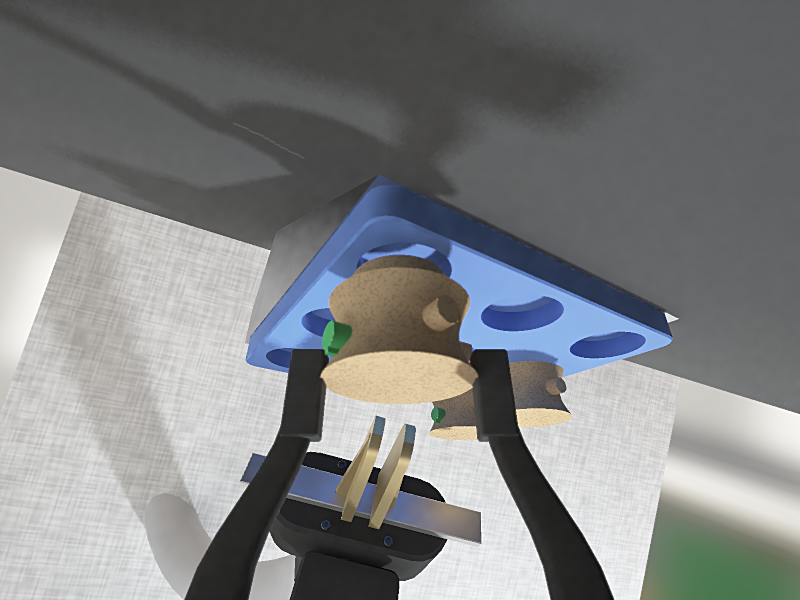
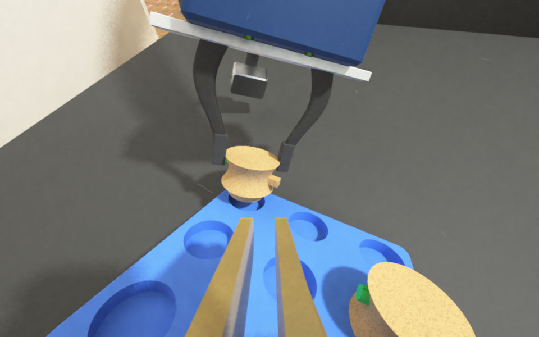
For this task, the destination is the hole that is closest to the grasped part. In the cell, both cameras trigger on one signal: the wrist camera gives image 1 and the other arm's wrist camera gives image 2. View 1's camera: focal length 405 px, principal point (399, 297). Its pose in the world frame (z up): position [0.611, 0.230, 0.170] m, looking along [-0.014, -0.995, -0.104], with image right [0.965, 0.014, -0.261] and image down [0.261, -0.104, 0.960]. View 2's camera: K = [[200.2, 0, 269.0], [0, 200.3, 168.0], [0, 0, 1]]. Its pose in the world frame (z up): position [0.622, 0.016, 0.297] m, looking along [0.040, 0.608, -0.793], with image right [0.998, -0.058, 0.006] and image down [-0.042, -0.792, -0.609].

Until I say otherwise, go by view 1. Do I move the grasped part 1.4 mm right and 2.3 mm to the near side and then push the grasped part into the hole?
No. That move goes the wrong way. Shift the grasped part 1.4 mm right and 2.3 mm to the far side. Then slide it straight in.

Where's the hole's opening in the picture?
(404, 271)

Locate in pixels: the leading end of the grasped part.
(399, 282)

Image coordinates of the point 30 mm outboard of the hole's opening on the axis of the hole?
(402, 358)

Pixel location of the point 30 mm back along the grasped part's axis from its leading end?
(399, 373)

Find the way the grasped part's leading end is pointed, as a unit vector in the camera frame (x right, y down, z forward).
[0.00, -0.86, 0.51]

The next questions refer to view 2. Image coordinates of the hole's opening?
(247, 198)

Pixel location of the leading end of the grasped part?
(246, 191)

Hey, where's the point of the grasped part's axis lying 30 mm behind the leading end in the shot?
(252, 159)

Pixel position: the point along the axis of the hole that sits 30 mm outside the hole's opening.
(252, 167)

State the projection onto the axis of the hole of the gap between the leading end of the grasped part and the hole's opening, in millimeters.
5.5 mm

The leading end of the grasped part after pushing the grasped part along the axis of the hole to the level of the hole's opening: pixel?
(245, 197)

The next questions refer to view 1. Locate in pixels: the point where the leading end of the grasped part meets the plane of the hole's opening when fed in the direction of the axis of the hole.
(399, 267)

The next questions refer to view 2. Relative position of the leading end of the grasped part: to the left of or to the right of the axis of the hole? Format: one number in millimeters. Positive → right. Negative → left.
-1.8

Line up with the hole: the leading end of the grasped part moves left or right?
Right

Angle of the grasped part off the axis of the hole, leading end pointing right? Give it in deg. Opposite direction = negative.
-1.0
